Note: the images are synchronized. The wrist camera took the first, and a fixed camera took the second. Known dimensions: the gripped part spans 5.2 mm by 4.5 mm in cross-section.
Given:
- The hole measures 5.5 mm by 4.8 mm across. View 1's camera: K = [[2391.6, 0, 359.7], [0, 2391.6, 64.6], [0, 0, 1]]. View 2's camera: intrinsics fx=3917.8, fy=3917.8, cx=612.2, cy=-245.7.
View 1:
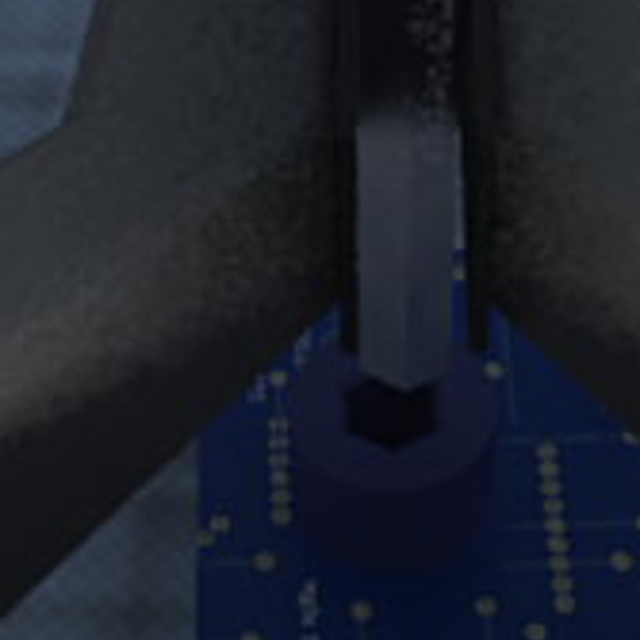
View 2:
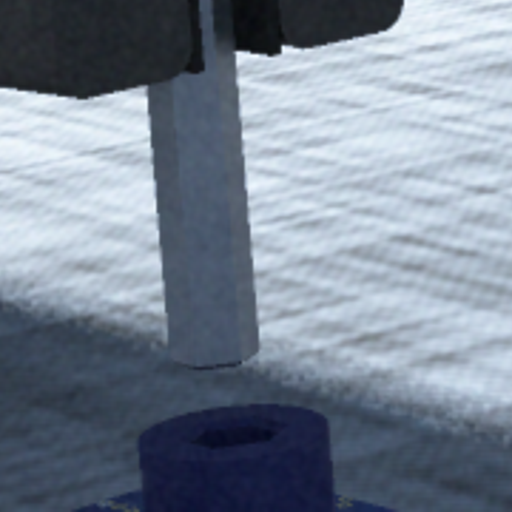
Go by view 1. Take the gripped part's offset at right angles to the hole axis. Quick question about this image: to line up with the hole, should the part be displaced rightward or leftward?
It should be displaced leftward.
